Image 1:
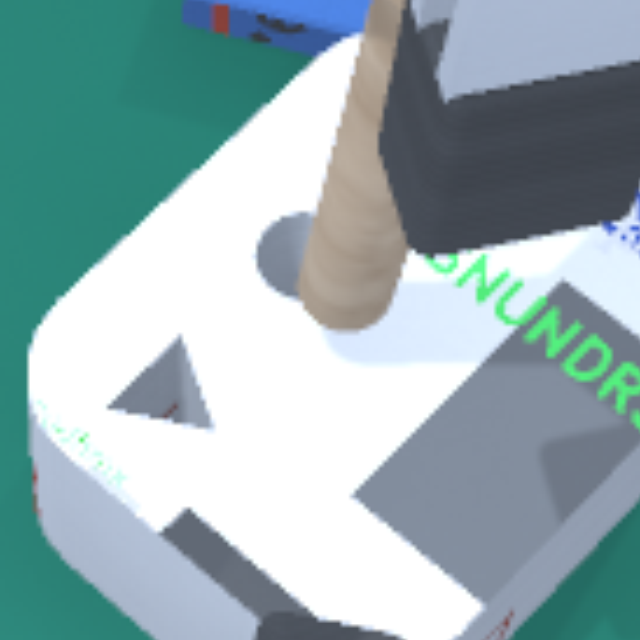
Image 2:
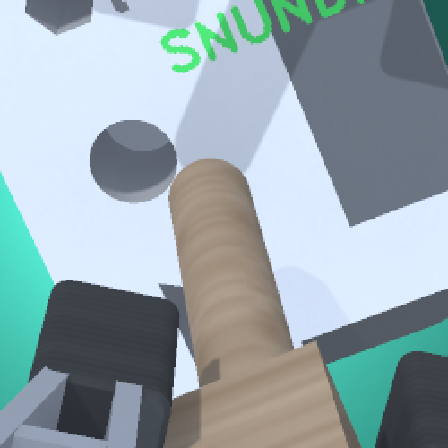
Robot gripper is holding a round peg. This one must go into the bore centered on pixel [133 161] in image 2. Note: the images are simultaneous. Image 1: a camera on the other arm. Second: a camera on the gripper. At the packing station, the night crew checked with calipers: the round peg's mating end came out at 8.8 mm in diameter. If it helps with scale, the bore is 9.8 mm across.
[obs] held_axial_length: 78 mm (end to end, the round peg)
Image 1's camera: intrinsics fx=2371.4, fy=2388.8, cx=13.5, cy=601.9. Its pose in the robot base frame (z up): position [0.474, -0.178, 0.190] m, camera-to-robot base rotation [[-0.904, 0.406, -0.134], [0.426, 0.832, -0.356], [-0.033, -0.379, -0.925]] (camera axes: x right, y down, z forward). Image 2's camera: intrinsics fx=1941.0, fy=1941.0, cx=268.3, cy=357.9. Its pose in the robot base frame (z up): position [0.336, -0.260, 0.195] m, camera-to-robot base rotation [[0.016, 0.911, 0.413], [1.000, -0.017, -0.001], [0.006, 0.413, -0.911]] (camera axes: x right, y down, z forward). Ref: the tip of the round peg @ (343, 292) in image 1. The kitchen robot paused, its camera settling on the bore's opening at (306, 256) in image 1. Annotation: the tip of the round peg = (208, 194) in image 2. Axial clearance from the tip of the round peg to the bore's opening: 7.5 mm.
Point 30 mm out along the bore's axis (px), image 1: (334, 74)
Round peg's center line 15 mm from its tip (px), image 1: (366, 220)
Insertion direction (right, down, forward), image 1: [0.03, 0.38, 0.92]
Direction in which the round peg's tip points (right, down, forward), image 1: [0.00, 0.29, 0.96]
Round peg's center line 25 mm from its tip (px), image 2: (228, 283)
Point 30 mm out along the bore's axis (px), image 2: (115, 260)
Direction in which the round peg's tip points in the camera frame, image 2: [-0.10, -0.42, 0.90]
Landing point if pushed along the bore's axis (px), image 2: (210, 171)
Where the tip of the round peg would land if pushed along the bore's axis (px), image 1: (336, 332)
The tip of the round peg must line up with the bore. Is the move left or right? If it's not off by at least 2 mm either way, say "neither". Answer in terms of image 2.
Left
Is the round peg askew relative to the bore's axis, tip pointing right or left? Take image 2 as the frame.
Left
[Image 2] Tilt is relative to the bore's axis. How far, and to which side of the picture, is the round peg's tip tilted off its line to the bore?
6° to the left
